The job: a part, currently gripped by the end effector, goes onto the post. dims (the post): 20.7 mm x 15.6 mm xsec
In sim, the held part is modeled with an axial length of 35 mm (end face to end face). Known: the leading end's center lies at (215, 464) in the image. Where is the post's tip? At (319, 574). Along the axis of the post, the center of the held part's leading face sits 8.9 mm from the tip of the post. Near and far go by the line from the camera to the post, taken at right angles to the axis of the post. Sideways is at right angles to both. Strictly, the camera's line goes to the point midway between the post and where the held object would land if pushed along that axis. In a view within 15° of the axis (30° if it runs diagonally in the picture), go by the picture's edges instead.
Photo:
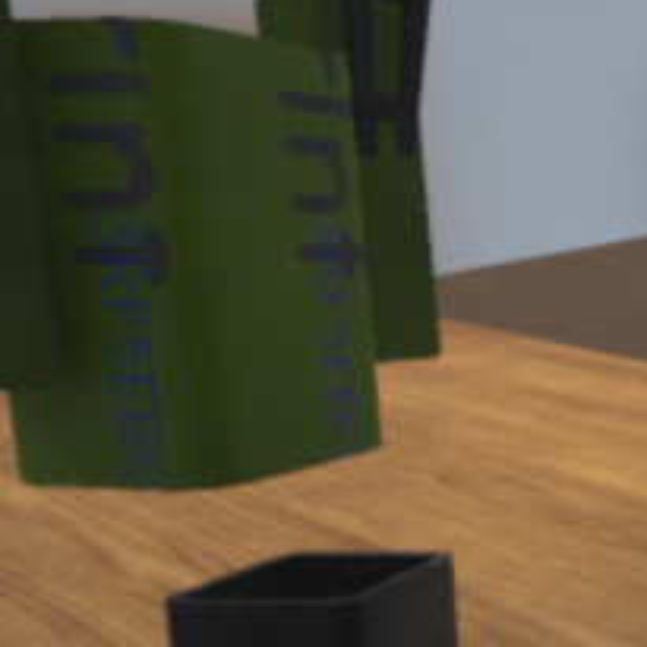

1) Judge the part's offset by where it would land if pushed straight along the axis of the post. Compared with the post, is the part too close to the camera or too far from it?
Too far
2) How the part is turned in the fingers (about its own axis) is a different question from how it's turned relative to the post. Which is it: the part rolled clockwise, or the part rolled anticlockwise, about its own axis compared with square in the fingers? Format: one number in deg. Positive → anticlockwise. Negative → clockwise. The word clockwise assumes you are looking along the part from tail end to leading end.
12
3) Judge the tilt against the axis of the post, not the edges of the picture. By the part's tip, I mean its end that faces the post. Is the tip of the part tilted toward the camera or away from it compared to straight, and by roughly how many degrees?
Away from the camera, 2°
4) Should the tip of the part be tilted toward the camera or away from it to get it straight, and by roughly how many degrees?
Toward the camera, 2°
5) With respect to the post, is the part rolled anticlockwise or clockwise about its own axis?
clockwise
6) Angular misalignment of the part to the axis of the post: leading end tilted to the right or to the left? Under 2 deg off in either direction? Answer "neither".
neither
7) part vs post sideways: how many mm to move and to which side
7.0 mm, right
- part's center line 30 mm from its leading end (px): (171, 101)
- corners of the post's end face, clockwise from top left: (150, 602), (291, 550), (461, 550), (354, 602)
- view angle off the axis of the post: 79 deg
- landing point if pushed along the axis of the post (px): (225, 564)
